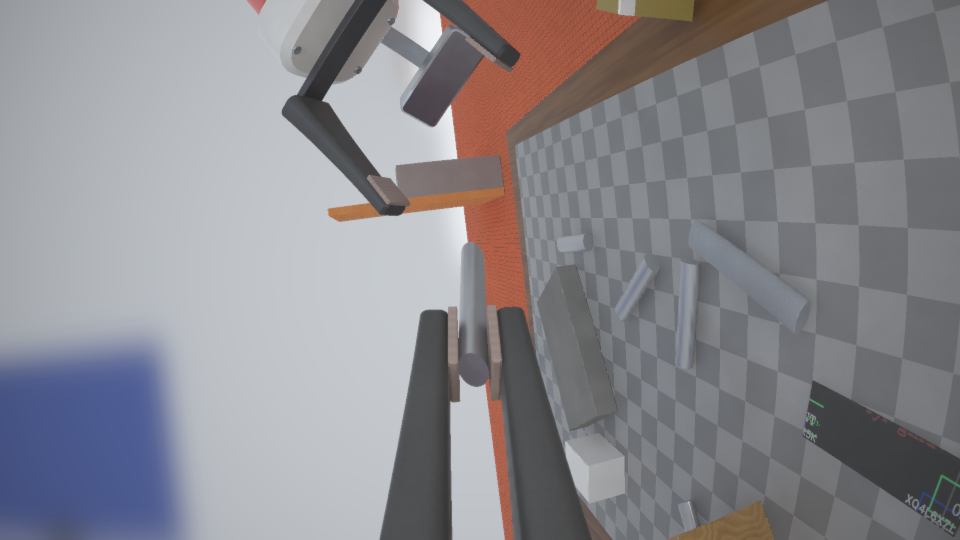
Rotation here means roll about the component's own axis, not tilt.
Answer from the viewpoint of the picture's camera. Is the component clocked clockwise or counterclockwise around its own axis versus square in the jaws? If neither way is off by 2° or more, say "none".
Counterclockwise

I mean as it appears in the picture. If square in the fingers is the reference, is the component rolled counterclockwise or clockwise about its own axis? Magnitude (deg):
12° counterclockwise

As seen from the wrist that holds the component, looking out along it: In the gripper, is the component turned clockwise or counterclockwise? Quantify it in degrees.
12° counterclockwise

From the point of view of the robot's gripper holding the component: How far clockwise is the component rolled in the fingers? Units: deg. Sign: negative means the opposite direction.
-12
